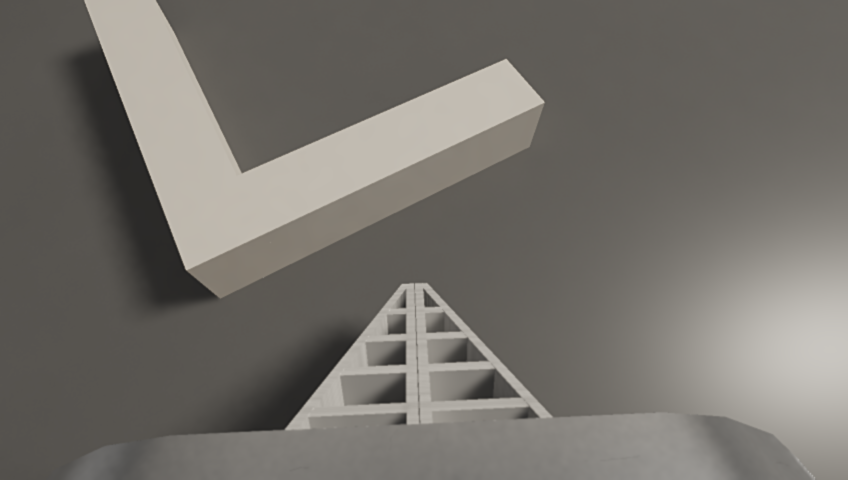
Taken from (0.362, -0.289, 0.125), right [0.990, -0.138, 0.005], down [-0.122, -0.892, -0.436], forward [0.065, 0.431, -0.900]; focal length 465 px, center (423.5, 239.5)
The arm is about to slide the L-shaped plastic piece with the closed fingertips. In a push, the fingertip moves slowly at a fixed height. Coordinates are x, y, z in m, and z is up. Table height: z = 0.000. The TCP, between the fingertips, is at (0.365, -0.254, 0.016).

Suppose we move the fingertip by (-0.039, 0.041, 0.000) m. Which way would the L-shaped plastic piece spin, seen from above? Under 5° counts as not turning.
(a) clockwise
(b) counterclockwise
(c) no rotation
a
